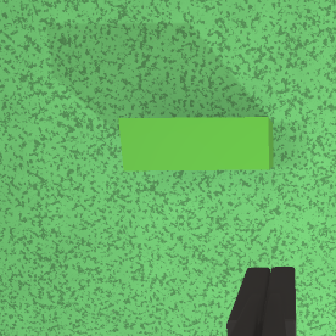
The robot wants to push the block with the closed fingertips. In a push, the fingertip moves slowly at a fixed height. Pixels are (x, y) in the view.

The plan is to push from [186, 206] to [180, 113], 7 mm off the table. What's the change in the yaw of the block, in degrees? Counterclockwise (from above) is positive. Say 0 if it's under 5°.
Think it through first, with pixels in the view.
In the view, it goes mostly up.
The center of mass is at [205, 144]. Projected to the push's height, it's at [211, 144].
The push's line passes left of the center of mass.
Pushing up, left of the center of mass, turns it clockwise.
Answer: -48
